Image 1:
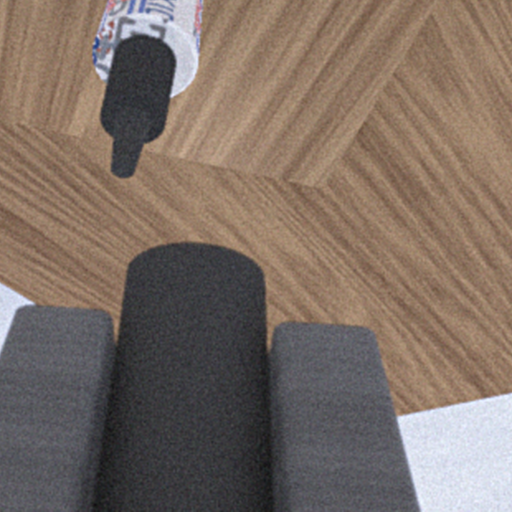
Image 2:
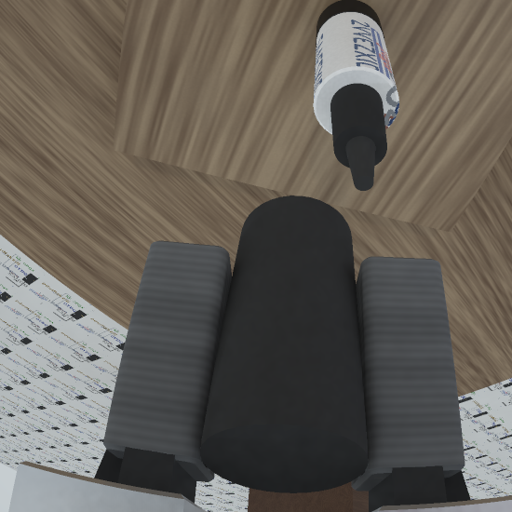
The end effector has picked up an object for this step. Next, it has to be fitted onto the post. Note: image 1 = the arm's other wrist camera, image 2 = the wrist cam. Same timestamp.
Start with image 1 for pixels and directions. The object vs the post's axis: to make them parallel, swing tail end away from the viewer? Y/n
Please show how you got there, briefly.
If it were straight, the object would be seen about 57° from end-on
It's seen about 64° from end-on
Its tail end leans 64 - 57 = 7° away from the viewer, so its leading end points toward the viewer
Answer: no
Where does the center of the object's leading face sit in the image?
(195, 275)
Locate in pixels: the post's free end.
(122, 170)
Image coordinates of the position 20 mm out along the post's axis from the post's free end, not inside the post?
(96, 298)
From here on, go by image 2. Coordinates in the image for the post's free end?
(363, 183)
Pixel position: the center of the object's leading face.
(296, 240)
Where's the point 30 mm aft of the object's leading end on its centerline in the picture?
(285, 419)
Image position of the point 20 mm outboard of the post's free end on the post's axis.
(371, 271)
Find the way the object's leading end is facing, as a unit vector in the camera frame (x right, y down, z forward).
[-0.01, -0.52, 0.85]
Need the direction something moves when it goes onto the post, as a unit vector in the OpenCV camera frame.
[0.00, -0.62, 0.78]
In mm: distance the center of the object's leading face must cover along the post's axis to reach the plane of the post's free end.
15.6 mm
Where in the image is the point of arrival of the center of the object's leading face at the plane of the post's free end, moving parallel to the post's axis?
(300, 175)
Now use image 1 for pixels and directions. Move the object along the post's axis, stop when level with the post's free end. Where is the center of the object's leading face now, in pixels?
(200, 178)
